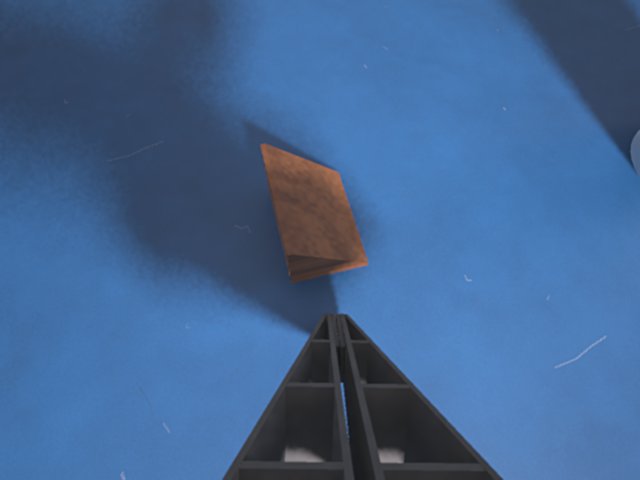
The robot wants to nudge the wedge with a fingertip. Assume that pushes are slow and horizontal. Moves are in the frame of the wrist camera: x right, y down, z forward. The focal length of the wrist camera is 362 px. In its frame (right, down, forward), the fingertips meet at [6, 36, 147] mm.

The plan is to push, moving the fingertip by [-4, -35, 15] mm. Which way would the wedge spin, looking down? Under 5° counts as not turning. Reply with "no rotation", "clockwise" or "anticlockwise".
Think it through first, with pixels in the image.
The push goes from [334, 329] to [324, 242].
In the image, it goes mostly up.
The center of mass is at [305, 216]. Projected to the push's height, it's at [306, 223].
The push's line passes right of the center of mass.
Pushing up, right of the center of mass, turns it counterclockwise.
Answer: anticlockwise
